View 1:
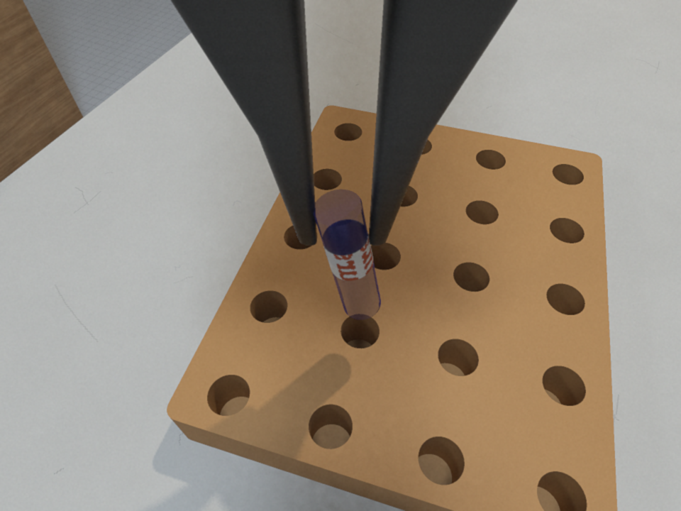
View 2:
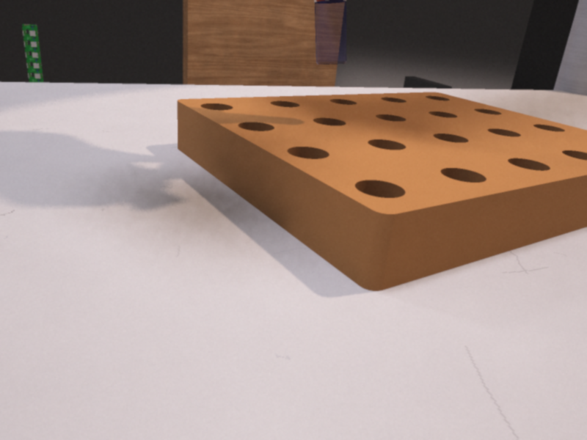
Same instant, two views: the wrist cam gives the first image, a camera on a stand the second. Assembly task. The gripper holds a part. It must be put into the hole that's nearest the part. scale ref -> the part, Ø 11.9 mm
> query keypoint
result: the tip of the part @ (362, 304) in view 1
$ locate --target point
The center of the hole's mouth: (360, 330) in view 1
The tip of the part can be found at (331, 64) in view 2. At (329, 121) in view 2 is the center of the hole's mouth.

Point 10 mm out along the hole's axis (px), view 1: (361, 316)
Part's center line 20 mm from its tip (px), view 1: (352, 267)
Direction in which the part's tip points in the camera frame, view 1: [0.17, 0.60, 0.79]
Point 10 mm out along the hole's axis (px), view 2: (332, 97)
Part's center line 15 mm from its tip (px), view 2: (330, 23)
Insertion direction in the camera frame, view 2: [-0.09, 0.91, 0.41]
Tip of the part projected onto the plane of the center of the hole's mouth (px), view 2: (324, 122)
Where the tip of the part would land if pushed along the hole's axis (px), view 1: (359, 339)
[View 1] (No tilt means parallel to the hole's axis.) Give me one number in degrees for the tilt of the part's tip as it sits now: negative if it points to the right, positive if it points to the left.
-10°
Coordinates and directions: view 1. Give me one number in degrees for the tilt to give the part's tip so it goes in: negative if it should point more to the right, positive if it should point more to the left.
+10°
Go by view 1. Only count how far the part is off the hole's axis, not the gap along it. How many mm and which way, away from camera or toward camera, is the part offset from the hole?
3.2 mm toward the camera.
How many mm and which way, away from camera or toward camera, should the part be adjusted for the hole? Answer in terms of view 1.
3.2 mm away from the camera.
